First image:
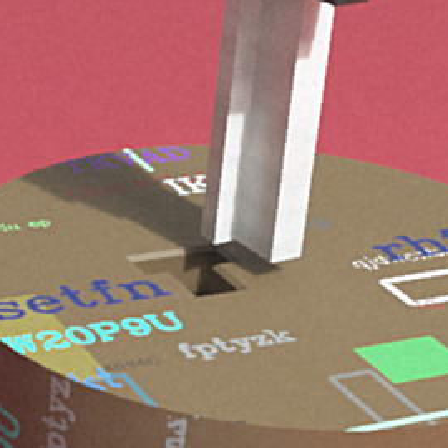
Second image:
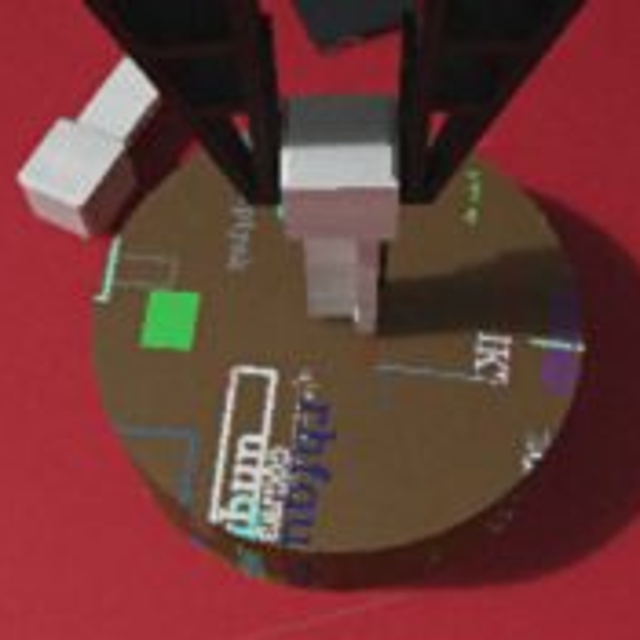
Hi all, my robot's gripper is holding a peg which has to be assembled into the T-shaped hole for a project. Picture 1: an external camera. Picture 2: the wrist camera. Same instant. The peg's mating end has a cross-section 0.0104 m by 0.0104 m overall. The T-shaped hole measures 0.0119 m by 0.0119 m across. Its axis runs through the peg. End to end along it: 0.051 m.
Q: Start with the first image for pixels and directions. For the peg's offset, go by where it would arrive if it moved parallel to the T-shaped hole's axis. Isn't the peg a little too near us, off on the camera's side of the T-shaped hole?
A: No
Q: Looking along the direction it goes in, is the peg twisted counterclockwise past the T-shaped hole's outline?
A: Yes.
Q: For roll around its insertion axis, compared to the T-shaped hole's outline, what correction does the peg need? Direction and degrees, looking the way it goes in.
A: Clockwise 7°
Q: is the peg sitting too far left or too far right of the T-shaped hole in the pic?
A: too far right
